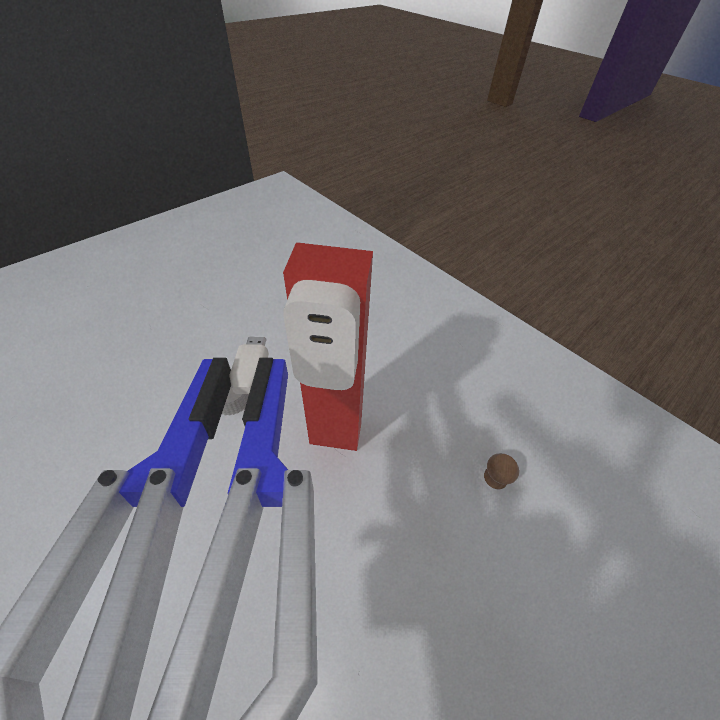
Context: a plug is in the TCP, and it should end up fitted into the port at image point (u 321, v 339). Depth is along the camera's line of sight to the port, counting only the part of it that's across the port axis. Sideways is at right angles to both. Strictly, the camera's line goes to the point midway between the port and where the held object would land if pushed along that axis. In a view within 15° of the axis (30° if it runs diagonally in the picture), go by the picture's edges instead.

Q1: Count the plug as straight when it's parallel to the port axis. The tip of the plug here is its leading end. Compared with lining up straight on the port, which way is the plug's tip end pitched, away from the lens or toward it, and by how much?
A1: Away from the lens, 4°

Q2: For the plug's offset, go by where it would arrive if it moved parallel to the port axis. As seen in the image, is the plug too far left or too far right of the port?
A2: Too far left

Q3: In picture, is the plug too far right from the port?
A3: No

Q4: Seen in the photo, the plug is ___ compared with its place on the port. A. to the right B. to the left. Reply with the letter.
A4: B

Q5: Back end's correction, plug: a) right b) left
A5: b
